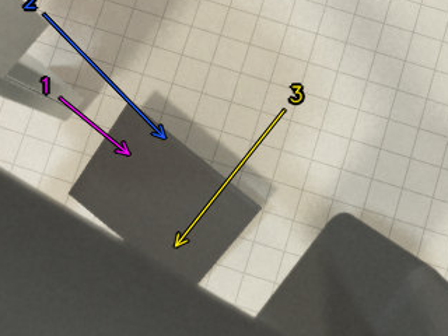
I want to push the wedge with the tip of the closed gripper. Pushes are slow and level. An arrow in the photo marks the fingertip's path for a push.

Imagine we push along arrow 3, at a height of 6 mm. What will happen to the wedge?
It slides, and turns clockwise by about 35° (seen from above).
